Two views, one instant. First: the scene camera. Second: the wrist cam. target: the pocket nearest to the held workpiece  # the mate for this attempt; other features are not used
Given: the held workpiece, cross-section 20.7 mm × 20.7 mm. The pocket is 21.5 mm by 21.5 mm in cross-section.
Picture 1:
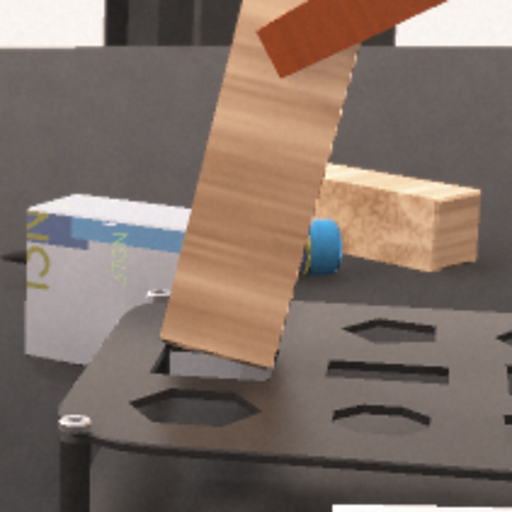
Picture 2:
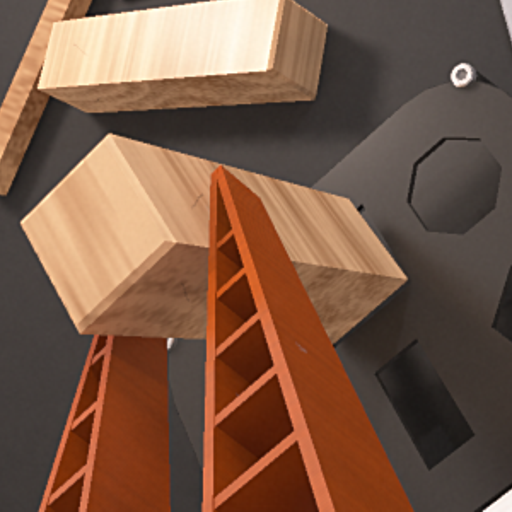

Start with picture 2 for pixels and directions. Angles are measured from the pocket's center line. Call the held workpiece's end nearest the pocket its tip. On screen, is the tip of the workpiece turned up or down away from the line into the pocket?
up
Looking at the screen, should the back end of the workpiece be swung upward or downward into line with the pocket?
upward
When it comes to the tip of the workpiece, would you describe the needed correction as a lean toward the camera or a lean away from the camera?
Toward
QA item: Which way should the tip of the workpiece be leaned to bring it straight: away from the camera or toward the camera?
The tip should be leaned 10° toward the camera.
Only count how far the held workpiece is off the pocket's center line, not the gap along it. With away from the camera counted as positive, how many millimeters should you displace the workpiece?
1 mm
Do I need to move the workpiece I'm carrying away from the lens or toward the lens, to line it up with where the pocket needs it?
I need to move it away from the lens.
